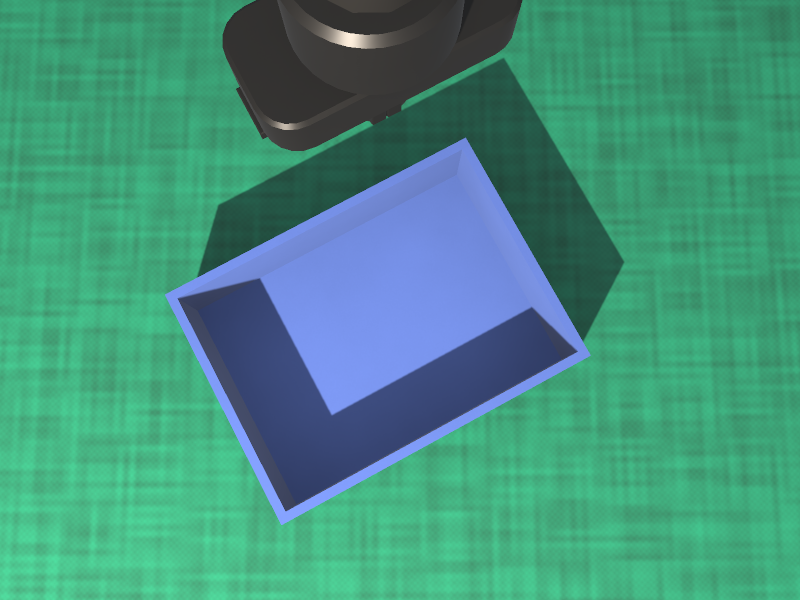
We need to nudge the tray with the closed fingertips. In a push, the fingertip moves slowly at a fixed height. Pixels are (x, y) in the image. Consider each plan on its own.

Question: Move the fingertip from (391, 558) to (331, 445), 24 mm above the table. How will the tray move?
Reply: It slides, and turns clockwise by about 10° (seen from above).

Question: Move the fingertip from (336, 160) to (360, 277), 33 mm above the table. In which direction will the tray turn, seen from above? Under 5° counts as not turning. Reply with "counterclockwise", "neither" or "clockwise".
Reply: neither

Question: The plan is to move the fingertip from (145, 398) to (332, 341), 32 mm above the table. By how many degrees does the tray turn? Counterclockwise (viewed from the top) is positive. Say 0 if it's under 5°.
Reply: 0
